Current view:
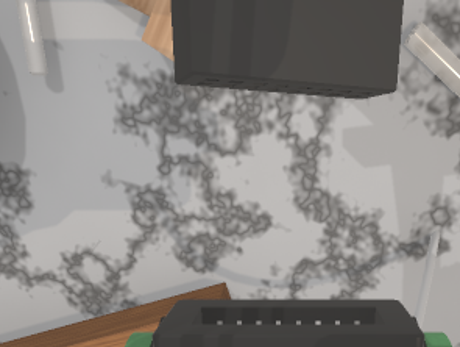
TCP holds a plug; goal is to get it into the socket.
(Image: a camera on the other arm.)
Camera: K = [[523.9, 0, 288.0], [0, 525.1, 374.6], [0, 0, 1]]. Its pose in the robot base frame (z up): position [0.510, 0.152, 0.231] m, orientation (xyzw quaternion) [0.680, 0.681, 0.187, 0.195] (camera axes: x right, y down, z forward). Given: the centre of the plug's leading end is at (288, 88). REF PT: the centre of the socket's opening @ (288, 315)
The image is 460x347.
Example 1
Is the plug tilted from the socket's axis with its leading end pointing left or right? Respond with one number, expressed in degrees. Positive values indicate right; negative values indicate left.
-0.9
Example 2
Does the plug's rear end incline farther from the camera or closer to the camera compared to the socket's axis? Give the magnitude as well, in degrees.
Farther, 2.1 deg
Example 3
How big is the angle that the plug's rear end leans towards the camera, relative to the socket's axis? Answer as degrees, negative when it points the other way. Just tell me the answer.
-2.1
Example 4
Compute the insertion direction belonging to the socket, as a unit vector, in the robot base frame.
[0.99, 0.00, 0.14]
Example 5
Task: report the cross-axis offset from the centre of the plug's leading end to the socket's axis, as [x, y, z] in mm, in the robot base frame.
[0.0, 0.0, 0.1]
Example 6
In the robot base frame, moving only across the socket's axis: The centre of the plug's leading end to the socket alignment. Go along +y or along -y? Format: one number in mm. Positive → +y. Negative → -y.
0
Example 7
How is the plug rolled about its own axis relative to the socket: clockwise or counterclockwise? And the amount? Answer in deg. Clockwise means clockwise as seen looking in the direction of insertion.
Counterclockwise, 24.0 deg
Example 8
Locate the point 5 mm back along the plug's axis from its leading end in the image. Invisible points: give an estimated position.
(289, 42)
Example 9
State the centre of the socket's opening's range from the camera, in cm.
7.9 cm
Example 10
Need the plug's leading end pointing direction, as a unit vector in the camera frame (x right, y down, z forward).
[-0.02, 0.93, 0.36]
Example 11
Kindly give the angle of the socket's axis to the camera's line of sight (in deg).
73.4 deg
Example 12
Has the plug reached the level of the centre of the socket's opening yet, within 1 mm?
No
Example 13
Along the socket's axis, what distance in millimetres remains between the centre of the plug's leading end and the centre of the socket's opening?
30 mm
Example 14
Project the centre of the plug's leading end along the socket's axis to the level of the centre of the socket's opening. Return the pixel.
(288, 314)
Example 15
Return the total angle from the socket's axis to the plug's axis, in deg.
2.3 deg
